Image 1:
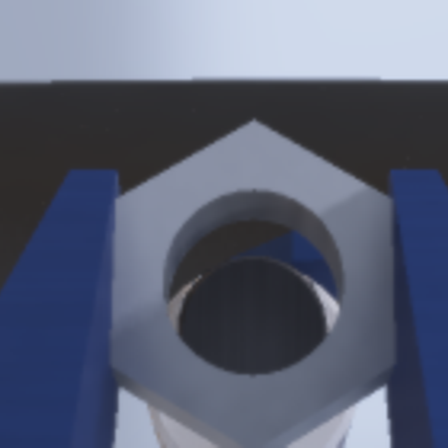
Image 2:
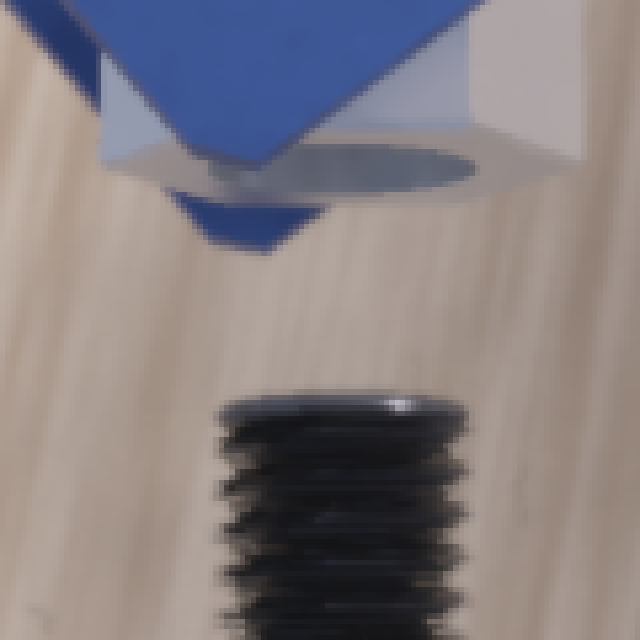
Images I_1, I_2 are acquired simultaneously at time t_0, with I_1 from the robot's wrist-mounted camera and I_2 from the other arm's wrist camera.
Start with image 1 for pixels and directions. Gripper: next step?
It's lined up and straight, so slide it straight on.
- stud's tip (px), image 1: (253, 330)
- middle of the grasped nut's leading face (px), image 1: (253, 306)
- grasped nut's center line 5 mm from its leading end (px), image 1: (253, 291)
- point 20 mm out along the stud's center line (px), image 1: (253, 273)
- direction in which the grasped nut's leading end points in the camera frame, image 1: [-0.03, 0.44, 0.90]
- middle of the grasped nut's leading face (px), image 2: (342, 170)
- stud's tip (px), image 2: (341, 407)
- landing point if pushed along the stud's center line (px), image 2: (343, 407)
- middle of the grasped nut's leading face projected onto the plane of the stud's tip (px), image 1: (252, 330)
